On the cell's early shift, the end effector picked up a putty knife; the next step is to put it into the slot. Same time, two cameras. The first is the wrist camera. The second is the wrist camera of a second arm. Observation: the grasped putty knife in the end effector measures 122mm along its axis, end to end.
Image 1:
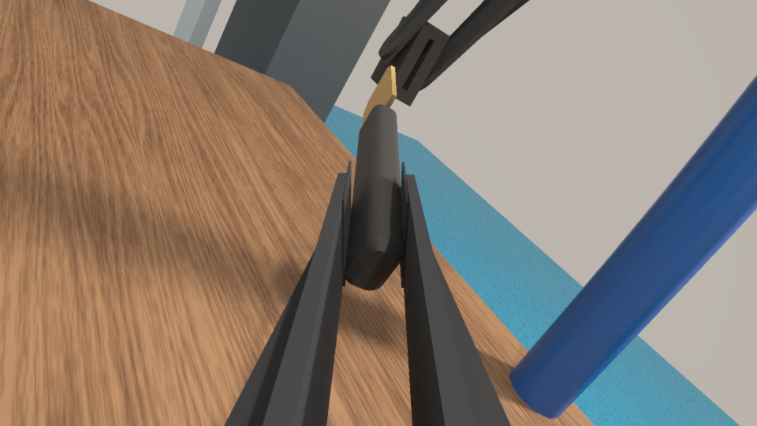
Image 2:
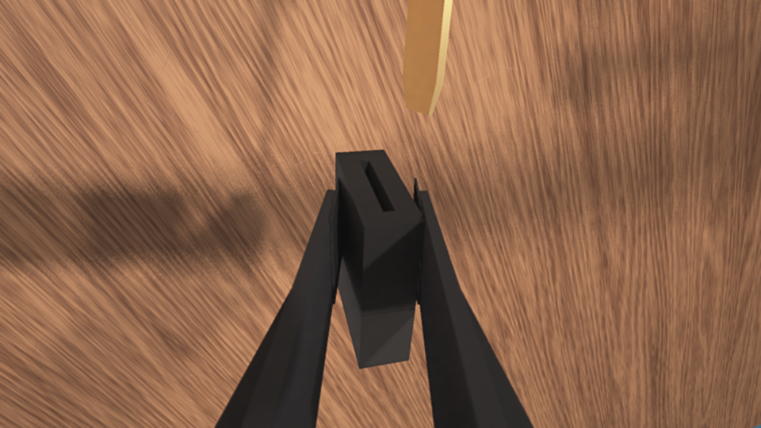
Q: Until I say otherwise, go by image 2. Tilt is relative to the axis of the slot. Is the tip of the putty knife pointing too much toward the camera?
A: Yes

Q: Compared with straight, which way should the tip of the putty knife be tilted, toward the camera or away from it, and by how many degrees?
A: Away from the camera, 15°

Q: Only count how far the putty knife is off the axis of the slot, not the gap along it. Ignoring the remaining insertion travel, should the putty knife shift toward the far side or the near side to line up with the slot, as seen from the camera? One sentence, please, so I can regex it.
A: It should shift toward the near side.

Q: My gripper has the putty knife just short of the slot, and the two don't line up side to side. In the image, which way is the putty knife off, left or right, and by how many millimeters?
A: Right, 9.4 mm
